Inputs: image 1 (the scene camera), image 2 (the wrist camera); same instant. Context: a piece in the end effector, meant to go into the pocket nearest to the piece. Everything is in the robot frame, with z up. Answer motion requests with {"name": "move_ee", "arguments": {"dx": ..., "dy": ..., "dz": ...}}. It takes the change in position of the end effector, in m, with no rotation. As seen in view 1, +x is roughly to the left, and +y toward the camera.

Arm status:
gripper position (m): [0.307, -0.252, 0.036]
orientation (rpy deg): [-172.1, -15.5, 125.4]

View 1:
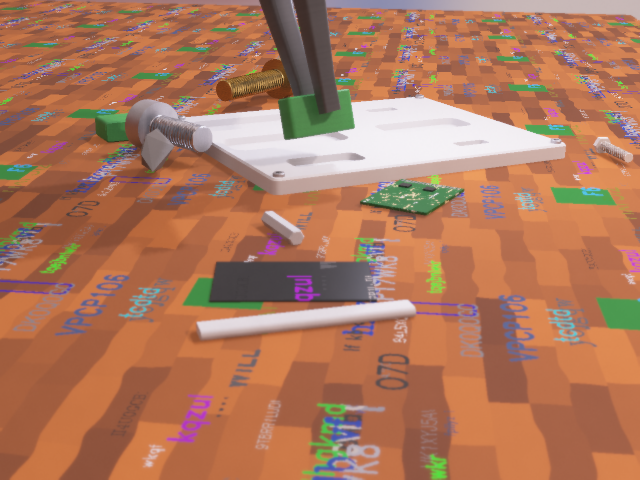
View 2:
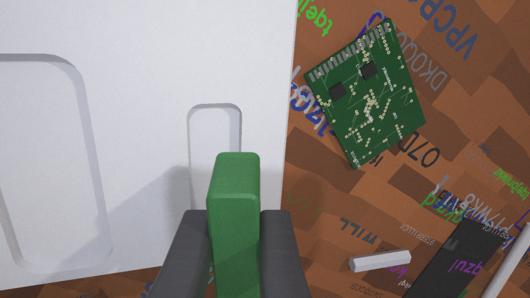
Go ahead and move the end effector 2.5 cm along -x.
{"name": "move_ee", "arguments": {"dx": -0.025, "dy": 0.000, "dz": 0.000}}
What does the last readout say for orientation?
[-172.1, -15.5, 125.4]
